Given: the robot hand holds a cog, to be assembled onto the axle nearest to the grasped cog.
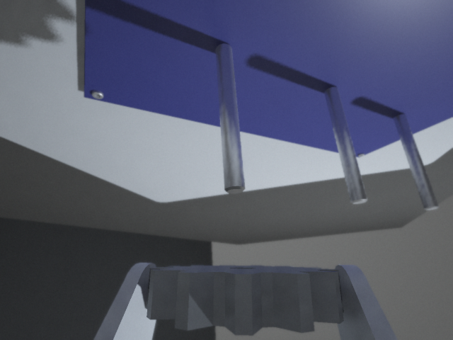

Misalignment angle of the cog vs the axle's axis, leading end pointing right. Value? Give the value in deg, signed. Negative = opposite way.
4.2
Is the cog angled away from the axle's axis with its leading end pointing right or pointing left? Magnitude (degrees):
Right, 4.2°
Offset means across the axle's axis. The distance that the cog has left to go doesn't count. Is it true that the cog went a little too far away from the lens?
Yes
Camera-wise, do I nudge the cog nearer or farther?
nearer
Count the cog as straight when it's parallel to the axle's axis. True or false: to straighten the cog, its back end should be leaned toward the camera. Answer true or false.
true
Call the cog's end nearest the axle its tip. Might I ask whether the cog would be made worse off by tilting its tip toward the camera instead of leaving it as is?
Yes
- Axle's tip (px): (235, 191)
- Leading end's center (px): (242, 268)
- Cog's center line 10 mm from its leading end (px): (242, 307)
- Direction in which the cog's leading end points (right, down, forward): [0.01, -0.95, 0.31]
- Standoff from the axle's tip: 21.7 mm
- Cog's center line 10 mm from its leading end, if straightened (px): (245, 307)
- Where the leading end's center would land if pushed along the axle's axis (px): (236, 194)
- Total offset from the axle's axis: 3.6 mm
